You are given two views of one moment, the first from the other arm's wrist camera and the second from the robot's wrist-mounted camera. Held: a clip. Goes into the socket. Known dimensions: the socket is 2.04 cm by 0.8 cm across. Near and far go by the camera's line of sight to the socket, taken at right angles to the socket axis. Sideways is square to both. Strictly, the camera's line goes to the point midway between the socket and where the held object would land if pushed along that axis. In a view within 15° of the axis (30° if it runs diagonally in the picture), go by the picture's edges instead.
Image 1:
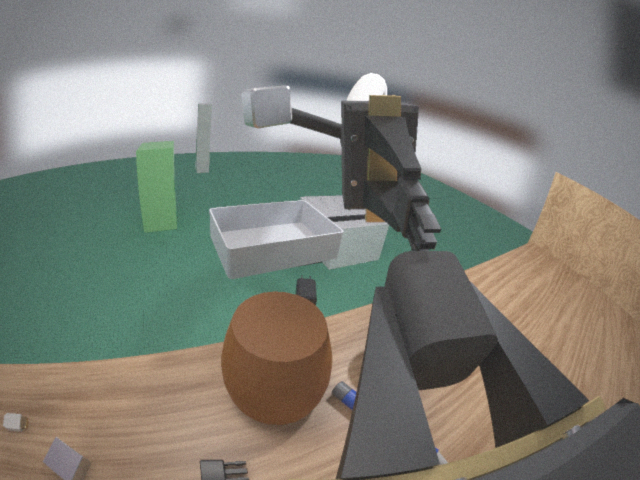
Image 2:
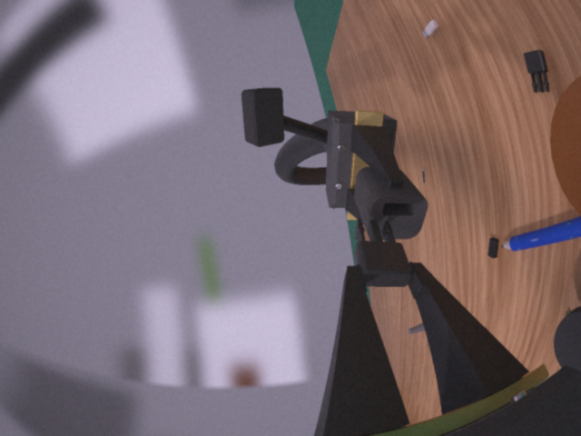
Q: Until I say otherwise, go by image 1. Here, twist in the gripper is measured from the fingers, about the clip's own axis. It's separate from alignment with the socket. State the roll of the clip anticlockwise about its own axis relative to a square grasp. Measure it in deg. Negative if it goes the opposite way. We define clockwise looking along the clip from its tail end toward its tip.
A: 0

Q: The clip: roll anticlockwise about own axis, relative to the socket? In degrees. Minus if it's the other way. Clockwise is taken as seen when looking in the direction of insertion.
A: -2

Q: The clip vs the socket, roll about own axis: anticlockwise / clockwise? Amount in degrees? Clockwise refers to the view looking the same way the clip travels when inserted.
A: Clockwise, 2°

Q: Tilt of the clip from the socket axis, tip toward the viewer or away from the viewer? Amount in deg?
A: Away, 3°

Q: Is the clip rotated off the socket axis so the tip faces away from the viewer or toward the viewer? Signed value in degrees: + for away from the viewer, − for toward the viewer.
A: 3

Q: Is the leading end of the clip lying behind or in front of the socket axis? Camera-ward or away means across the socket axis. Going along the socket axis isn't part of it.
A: In front

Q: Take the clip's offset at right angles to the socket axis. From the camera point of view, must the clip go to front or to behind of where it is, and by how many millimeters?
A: To behind, 10 mm

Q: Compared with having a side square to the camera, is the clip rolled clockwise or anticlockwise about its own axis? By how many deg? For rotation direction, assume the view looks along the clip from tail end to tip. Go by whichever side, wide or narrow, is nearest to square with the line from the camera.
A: Anticlockwise, 31°

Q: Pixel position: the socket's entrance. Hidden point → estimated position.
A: [404, 283]

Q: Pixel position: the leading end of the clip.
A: [428, 246]

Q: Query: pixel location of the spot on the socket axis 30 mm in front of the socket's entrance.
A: [390, 241]

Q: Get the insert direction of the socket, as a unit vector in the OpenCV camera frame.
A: [-0.02, 0.58, -0.82]

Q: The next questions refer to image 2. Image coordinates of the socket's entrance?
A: [399, 209]

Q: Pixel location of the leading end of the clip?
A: [371, 225]

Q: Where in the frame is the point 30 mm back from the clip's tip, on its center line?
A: [382, 264]

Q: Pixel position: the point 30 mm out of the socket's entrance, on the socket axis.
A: [420, 244]

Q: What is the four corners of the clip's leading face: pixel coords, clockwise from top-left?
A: [357, 218], [388, 221], [385, 231], [355, 229]

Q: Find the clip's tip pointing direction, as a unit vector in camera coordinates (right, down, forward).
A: [0.10, -0.56, 0.82]

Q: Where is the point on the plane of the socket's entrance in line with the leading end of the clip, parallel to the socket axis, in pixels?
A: [370, 221]

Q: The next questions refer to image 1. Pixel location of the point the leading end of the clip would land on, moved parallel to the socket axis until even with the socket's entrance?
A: [431, 252]
